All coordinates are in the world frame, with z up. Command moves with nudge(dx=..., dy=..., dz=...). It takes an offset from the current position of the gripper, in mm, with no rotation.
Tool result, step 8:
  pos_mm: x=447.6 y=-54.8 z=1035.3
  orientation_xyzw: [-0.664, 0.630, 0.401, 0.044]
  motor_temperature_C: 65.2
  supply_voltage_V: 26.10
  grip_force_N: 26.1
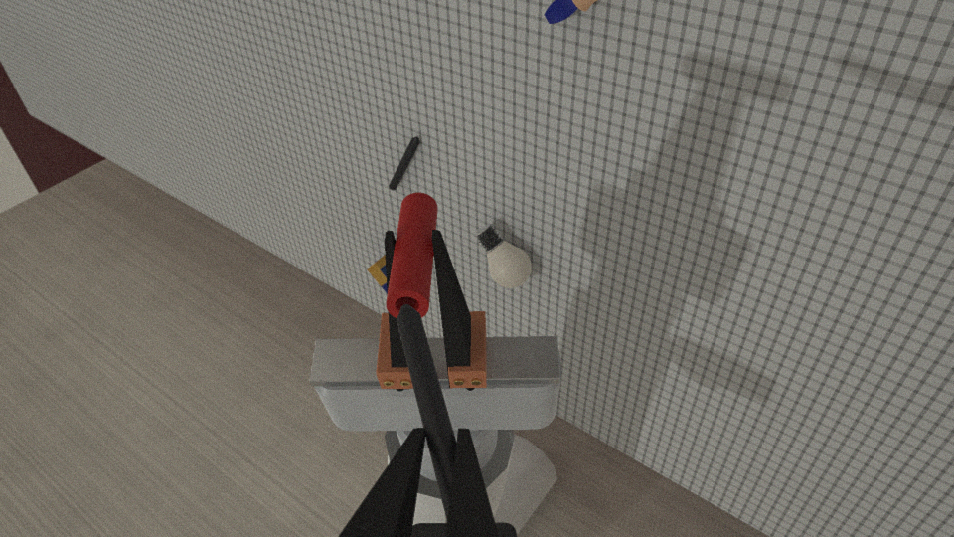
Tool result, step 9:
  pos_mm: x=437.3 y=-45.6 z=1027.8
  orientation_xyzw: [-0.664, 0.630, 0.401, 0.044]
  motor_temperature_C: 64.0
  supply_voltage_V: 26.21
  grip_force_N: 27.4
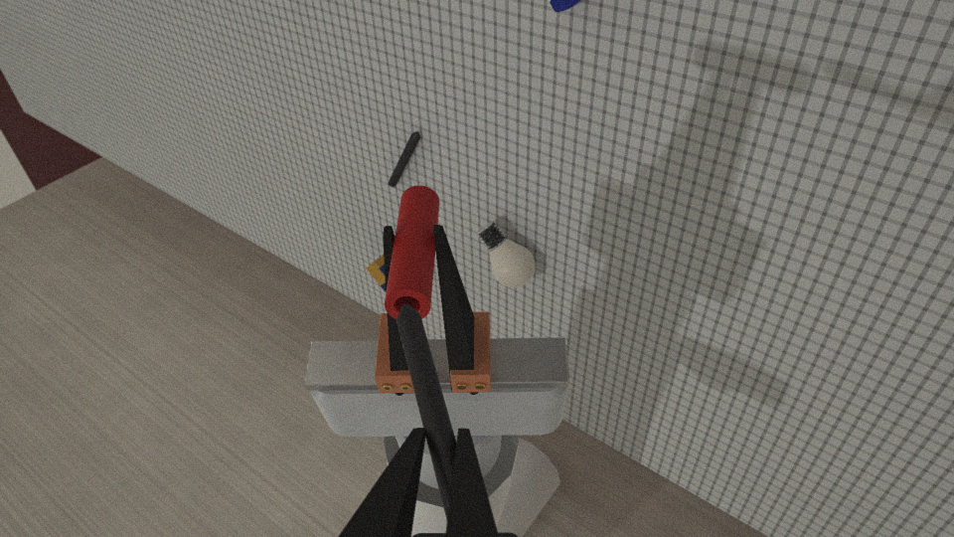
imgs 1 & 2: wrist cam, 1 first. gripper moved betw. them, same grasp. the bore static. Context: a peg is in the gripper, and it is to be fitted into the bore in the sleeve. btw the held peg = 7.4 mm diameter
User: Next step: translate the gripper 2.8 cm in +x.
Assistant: nudge(dx=28.0, dy=0.0, dz=0.0)
